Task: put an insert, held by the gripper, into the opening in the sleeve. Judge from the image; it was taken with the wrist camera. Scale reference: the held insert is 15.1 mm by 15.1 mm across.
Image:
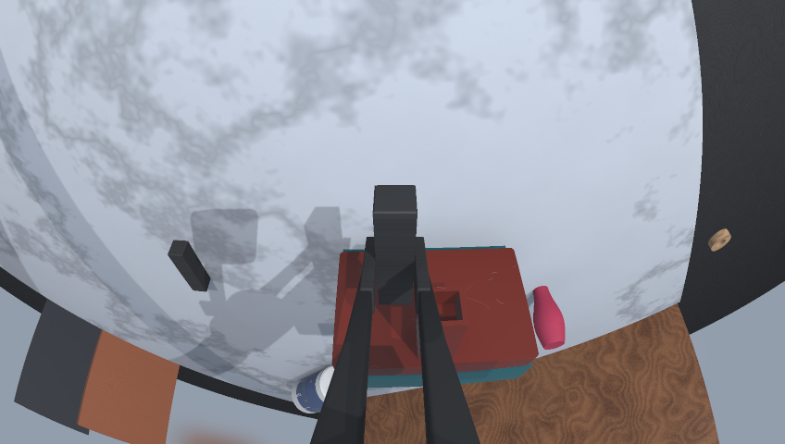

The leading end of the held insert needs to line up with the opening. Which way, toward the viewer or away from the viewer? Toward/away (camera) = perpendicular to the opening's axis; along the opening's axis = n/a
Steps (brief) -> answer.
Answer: Tip at (395, 291), opening at (444, 305)
Gap along the axis ≈ 2.9 mm
Pushed straight in, it lands at (395, 294)
Its miss has a component of 5.1 px away from the viewer
Scale that way ≈ 1.84 px/mm
Offset = 5.1 / 1.84 = 2.8 mm
=> Toward
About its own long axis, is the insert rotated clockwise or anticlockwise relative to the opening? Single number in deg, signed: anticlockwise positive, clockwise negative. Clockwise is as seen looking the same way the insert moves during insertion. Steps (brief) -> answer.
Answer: Across its tip, its midline runs from (380, 291) to (409, 291)
Matched to the opening, that would run from (380, 292) to (409, 291)
So it's rolled about 1° clockwise
=> -1
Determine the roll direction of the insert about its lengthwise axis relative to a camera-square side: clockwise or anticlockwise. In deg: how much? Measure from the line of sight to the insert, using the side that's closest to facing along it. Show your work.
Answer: Across its tip, its midline runs from (380, 291) to (409, 291)
Square to the camera, that would run from (380, 291) to (409, 291)
So it's rolled about 0°
=> 0°
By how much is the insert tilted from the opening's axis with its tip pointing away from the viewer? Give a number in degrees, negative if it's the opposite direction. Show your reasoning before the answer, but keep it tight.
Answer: Tip at (395, 291)
50 mm back along its center line: (395, 216)
If it were straight, that would be at (395, 224)
The difference has a component of 8.1 px away from the viewer
At about 2.1 px/mm, that's 8.1 / 2.1 = 3.9 mm
Its back end leans asin(3.9 / 50) = 4° that way, so its tip points toward the viewer
=> -4
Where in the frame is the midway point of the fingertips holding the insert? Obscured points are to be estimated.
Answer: (395, 248)
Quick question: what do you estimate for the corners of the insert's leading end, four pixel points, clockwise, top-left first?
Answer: (380, 279), (409, 279), (410, 304), (380, 304)
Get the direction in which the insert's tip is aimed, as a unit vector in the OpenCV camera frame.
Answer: [0.00, 0.71, 0.70]
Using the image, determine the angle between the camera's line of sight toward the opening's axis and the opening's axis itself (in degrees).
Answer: 28°
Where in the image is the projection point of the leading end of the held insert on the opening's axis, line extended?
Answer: (445, 303)
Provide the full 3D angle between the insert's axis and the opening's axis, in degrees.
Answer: 4°
